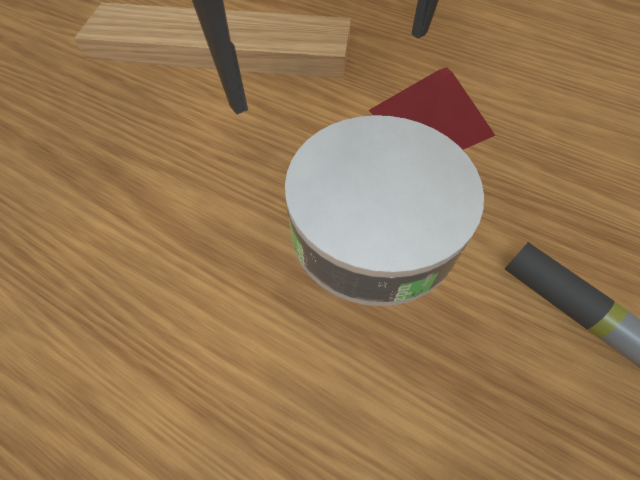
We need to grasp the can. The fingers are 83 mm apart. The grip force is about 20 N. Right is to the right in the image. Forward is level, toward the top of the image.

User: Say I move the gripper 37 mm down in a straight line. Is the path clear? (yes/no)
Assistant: yes
